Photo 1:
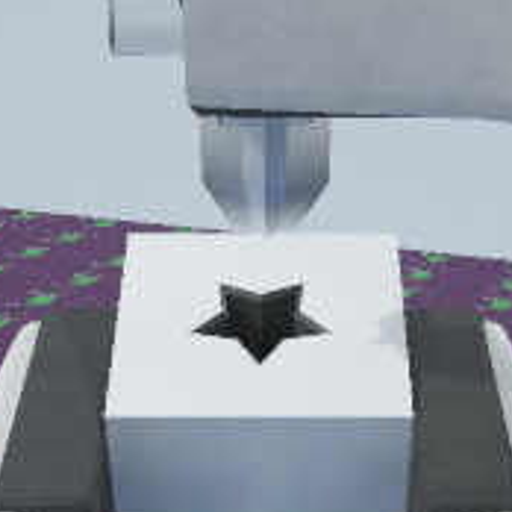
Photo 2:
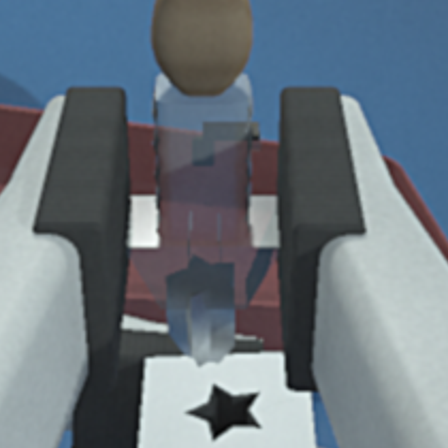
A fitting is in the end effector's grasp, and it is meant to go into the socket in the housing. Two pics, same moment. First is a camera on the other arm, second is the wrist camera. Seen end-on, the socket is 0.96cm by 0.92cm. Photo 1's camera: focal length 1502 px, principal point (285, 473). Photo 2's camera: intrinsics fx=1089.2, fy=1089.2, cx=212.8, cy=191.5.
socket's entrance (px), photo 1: (260, 318)
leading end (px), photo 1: (266, 222)
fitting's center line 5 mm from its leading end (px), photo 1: (265, 161)
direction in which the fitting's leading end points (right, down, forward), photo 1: [0.00, 0.76, 0.65]
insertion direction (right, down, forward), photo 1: [0.00, 0.72, 0.69]
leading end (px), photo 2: (204, 355)
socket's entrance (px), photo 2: (226, 411)
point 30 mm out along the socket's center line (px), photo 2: (213, 233)
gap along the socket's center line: 10.7 mm
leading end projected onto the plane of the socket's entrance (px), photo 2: (209, 414)
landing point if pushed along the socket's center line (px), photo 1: (267, 337)
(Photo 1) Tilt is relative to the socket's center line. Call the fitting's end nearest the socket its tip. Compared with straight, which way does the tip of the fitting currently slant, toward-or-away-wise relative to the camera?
Toward the camera
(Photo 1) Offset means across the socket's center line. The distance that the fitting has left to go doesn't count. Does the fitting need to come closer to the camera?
No.
